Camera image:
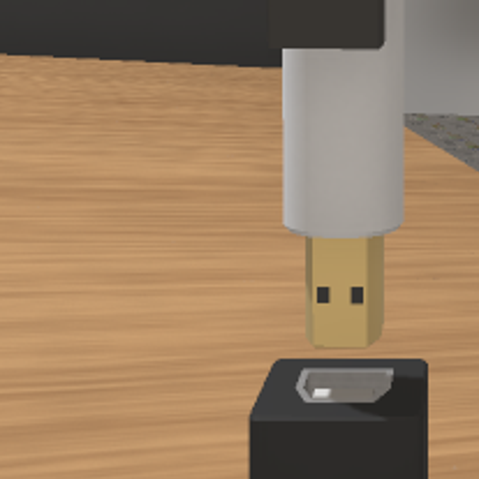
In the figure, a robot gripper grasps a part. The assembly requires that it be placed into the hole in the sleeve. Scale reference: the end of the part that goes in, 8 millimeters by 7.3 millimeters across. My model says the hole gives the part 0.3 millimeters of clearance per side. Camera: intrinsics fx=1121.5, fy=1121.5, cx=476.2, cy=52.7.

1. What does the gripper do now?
It's lined up and straight, so push it straight in.
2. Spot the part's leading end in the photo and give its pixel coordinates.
[343, 336]
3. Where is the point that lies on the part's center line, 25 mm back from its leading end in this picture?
[343, 104]
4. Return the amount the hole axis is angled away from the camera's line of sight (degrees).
69°
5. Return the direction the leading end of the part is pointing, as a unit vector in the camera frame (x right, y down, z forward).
[-0.01, 1.00, 0.09]
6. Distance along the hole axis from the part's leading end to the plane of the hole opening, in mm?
5.3 mm
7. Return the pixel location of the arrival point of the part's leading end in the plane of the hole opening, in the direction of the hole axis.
[343, 385]
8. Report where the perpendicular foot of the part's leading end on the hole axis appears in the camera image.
[343, 336]
